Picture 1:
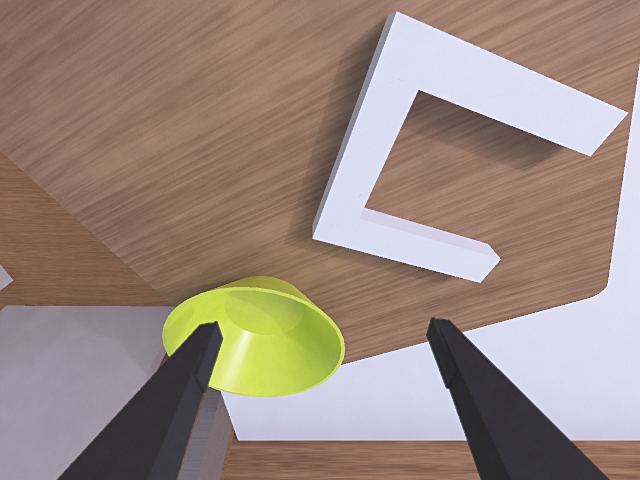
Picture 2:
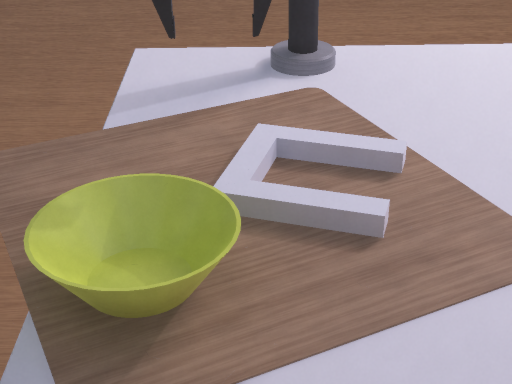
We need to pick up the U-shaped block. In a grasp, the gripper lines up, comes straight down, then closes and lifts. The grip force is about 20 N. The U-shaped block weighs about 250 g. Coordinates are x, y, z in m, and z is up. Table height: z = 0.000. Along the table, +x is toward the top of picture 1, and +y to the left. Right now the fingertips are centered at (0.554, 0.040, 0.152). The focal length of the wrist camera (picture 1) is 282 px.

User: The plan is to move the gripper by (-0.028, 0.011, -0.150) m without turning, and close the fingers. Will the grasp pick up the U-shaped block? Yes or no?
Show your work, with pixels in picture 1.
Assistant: Open fingertips: (266, 200) and (349, 198)
Their height above the table: 0.001 m
Way in: a finger hits the U-shaped block at (353, 206).
Answer: No

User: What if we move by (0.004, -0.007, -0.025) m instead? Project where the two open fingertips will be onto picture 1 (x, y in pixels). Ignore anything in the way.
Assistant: (255, 270) and (428, 266)

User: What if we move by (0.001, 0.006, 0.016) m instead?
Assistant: (182, 374) and (424, 370)

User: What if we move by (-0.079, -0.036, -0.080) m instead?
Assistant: (323, 309) and (418, 307)

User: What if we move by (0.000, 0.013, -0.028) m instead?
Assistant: (209, 273) and (375, 270)
